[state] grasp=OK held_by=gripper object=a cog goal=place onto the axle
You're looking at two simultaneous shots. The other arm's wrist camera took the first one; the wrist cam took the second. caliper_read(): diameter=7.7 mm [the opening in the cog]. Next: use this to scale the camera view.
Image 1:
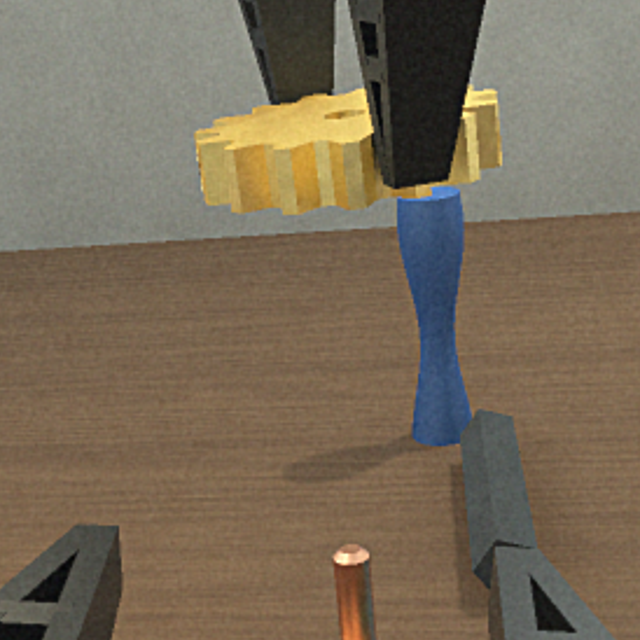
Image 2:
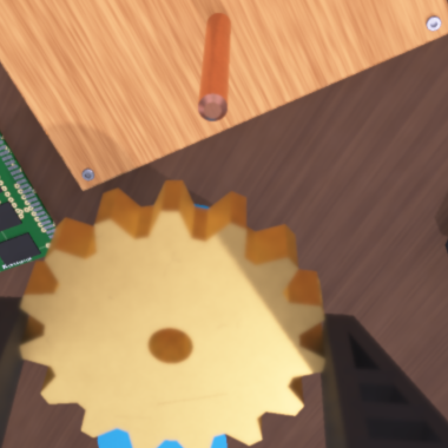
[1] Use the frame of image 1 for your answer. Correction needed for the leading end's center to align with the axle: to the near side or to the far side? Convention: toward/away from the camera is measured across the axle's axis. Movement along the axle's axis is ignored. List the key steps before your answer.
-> Image 1: leading end at (351, 175), axle at (350, 549)
Image 2: leading end at (174, 310), axle at (212, 110)
Let g be the gap along the axis, d the offset away from image 1's camera, and s the offset to the right in image 1
s ≈ 6.2 mm
In image 1 it looks 64.8 mm out along the axis: 0.9 g + 0.44 d - 0.01 s = 64.8
In image 2 it looks -4.2 mm across the axis (right is positive): 0.96 d - 0.27 s = -4.2
Solving: g = 73.4 mm, d = -2.6 mm
=> far side
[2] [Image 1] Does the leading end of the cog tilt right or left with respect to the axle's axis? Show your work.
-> Leading end at (351, 175)
10 mm back along its center line: (344, 117)
If it were straight, that would be at (346, 116)
The difference has a component of 1.9 px left
At about 5.84 px/mm, that's 1.9 / 5.84 = 0.3 mm
Its tail end leans asin(0.3 / 10) = 2° that way, so its leading end points right
=> right
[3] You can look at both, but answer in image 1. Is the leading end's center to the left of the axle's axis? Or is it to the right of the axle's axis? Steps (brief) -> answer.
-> Leading end at (351, 175), axle at (350, 549)
Gap along the axis ≈ 73.6 mm
Pushed straight on, it lands at (382, 552)
Its miss has a component of 32.0 px right
Scale that way ≈ 5.13 px/mm
Offset = 32.0 / 5.13 = 6.2 mm
=> right
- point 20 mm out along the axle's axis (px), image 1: (341, 455)
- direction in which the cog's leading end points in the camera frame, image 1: [0.14, 0.91, 0.39]
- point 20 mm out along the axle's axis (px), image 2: (209, 148)
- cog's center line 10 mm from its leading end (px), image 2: (170, 344)
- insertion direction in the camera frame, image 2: [0.08, -0.56, 0.82]
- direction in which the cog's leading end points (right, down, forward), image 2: [0.08, -0.53, 0.84]
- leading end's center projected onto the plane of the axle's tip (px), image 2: (193, 128)
